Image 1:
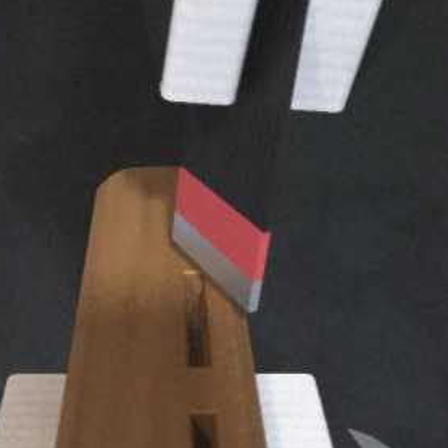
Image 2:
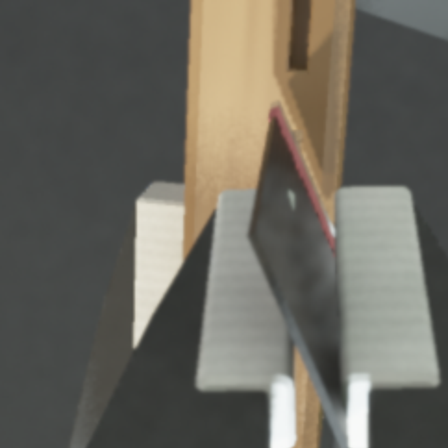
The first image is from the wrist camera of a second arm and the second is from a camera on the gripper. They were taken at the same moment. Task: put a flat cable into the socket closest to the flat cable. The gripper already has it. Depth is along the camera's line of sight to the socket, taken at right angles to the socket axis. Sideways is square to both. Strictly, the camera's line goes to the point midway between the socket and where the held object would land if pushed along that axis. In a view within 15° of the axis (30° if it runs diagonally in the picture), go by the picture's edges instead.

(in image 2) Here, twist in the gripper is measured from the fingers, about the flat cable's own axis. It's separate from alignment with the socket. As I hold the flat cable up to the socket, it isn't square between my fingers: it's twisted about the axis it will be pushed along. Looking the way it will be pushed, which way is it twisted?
Counterclockwise

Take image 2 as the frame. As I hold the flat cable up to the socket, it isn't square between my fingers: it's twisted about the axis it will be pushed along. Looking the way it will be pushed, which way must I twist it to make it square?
Clockwise

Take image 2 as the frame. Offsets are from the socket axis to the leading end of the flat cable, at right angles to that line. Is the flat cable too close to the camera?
Yes.

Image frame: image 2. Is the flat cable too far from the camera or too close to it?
Too close to the camera, by 6 mm.

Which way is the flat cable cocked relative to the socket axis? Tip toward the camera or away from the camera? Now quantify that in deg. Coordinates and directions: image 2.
Away, 2.2°

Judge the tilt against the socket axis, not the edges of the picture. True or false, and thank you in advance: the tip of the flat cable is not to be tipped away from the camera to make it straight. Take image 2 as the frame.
True

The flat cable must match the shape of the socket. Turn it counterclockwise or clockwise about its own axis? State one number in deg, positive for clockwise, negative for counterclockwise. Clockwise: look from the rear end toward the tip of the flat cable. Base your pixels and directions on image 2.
26.0

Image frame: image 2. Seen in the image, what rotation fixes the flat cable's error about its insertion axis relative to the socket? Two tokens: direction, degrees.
clockwise 26.0

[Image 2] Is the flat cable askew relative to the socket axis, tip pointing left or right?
Left

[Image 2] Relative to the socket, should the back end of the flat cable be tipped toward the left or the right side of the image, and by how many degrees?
Toward the left side, 5.1 degrees

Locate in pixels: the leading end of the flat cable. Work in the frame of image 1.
(211, 272)

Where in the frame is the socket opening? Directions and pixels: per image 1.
(197, 314)

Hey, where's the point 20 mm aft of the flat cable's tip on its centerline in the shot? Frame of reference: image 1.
(233, 114)

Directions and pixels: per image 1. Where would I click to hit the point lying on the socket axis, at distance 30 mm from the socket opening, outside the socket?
(203, 61)

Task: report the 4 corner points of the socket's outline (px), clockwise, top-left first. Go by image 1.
(184, 272), (203, 272), (212, 365), (189, 365)

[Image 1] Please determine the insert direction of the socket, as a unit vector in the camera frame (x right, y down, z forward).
[0.00, 0.86, 0.51]

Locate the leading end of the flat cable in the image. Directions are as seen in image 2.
(303, 169)

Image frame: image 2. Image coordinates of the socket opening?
(288, 204)

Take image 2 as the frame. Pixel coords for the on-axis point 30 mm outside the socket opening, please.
(255, 290)

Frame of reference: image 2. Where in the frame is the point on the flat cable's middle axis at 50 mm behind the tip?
(300, 330)

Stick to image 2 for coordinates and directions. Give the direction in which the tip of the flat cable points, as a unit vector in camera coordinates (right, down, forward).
[0.01, -0.24, 0.97]

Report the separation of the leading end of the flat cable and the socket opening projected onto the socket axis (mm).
3 mm

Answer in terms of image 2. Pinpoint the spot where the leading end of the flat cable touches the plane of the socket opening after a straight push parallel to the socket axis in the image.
(305, 164)

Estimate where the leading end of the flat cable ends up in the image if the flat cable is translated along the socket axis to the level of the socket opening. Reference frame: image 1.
(210, 289)

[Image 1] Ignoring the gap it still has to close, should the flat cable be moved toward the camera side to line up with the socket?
Yes

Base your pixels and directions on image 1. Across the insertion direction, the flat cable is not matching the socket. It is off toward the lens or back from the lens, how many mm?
Back from the lens, 6 mm.
